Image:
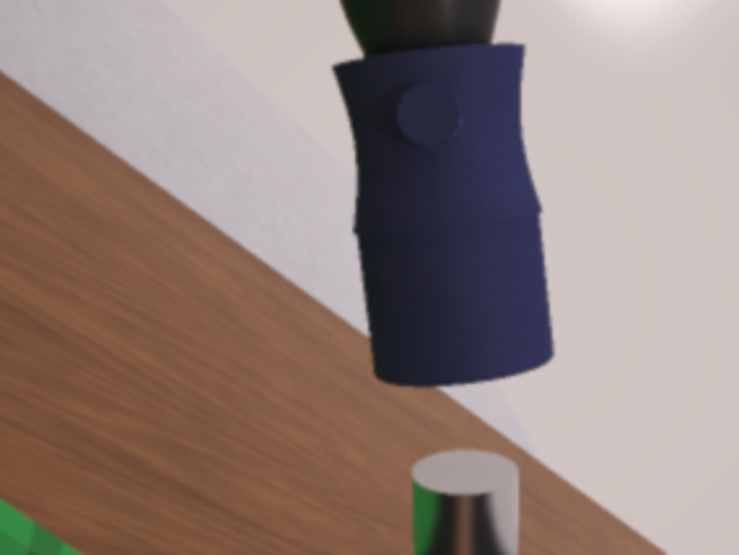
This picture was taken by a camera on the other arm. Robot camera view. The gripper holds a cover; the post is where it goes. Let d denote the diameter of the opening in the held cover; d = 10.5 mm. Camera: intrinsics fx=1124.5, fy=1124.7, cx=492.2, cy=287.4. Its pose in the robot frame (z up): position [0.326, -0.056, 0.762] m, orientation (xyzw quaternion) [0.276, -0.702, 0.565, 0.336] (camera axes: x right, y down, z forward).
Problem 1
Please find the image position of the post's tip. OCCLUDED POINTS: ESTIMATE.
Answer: [465, 471]
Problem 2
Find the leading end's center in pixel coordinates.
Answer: [464, 366]
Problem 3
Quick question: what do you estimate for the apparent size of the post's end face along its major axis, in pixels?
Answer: 106 px
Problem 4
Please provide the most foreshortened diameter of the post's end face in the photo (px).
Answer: 44 px
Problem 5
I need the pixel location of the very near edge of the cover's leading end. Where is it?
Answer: [463, 385]
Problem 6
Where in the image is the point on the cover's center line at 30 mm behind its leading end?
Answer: [425, 23]
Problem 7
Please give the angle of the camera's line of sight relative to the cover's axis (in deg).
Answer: 79°
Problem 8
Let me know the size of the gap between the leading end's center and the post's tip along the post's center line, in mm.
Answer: 10 mm
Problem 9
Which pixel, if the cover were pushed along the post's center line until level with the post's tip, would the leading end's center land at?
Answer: [465, 470]
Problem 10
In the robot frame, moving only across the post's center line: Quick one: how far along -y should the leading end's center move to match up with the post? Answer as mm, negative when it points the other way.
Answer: 0
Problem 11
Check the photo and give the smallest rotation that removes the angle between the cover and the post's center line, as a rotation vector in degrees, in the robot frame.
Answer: [-4, -7, 6]
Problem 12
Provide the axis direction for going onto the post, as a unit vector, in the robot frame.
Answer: [-0.78, -0.05, -0.62]
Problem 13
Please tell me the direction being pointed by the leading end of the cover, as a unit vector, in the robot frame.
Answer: [-0.84, 0.08, -0.53]
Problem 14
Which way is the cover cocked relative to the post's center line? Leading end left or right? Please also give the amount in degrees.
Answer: right, 6°
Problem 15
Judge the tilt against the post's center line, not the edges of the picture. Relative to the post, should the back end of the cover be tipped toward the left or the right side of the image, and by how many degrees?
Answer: Toward the right side, 6 degrees
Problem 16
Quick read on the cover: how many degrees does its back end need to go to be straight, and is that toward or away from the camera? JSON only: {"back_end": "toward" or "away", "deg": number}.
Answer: {"back_end": "toward", "deg": 8}
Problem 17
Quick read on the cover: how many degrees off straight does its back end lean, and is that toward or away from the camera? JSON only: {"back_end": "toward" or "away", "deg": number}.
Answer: {"back_end": "away", "deg": 8}
